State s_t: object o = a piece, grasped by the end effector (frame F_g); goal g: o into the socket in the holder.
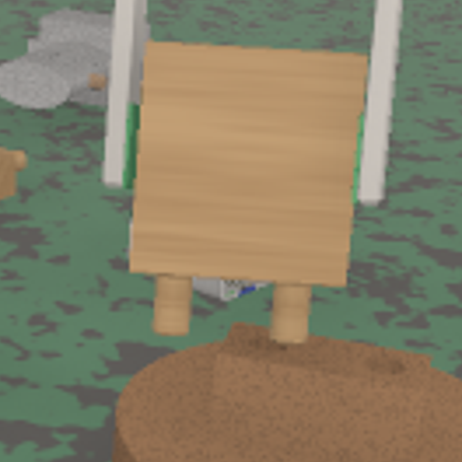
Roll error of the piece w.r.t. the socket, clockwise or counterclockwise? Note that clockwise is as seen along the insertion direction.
Counterclockwise

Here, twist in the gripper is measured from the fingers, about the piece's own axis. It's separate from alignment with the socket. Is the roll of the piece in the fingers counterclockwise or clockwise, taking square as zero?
Counterclockwise

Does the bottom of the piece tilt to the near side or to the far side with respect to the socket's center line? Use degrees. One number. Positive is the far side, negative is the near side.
-17.8

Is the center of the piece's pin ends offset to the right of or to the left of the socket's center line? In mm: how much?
Left, 18.1 mm

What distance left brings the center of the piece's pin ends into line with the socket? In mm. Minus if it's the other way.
-18.1

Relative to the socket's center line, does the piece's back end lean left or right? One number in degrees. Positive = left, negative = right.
2.5

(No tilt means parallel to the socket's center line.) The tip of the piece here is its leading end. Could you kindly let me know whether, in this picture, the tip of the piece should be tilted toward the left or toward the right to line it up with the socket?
The tip should be tilted toward the left.

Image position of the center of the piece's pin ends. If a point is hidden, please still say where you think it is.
(228, 338)

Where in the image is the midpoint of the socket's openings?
(325, 354)

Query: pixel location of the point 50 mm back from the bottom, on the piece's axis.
(251, 67)

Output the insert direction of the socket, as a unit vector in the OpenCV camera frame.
[-0.05, 0.89, 0.45]

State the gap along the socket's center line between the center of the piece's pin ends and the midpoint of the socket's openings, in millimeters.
1.1 mm

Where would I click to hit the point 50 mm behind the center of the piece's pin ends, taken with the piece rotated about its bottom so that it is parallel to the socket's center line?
(259, 73)

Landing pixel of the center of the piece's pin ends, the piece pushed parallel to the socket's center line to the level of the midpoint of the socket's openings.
(228, 343)
